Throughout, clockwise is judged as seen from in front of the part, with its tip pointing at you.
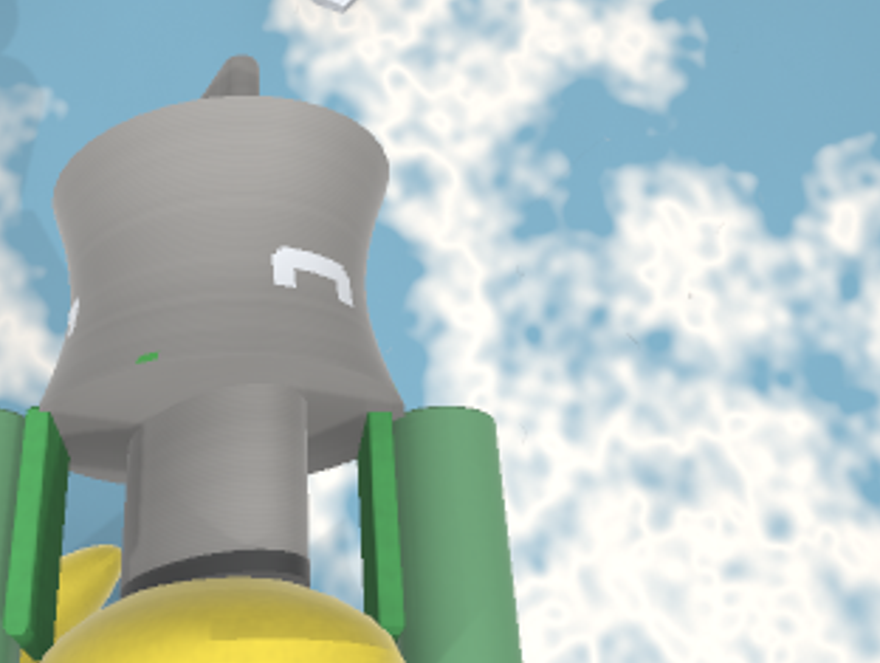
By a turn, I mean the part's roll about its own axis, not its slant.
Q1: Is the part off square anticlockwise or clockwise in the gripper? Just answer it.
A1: Anticlockwise
